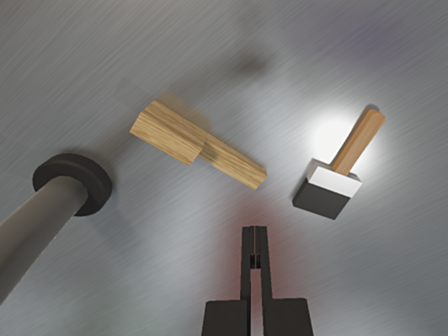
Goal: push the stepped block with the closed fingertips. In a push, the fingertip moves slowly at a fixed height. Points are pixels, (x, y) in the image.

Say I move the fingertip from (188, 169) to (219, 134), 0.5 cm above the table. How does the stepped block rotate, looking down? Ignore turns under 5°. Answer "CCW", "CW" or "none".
CCW
